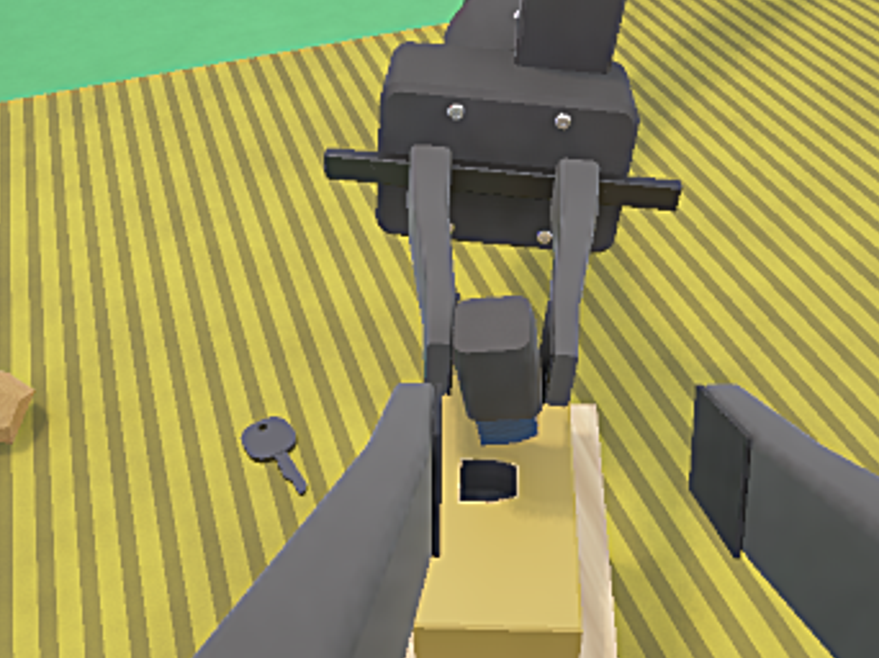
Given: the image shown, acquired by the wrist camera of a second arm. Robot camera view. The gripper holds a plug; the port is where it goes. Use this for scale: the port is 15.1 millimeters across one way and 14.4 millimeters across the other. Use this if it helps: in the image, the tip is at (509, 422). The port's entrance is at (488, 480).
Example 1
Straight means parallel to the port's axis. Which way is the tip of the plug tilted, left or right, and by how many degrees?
Right, 7 degrees
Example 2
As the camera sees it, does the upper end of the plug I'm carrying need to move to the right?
Yes
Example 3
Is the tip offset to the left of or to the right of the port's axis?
right
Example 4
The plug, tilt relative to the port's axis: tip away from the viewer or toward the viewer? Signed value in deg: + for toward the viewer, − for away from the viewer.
-7
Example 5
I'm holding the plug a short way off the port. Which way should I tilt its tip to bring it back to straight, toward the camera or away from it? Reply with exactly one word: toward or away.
toward
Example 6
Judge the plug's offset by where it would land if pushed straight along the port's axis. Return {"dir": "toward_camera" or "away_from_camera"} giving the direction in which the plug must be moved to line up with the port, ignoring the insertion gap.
{"dir": "toward_camera"}
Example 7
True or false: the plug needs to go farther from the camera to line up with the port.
False
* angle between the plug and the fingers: 103 degrees
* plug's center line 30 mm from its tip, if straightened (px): (511, 337)
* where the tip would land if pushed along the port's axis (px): (509, 454)
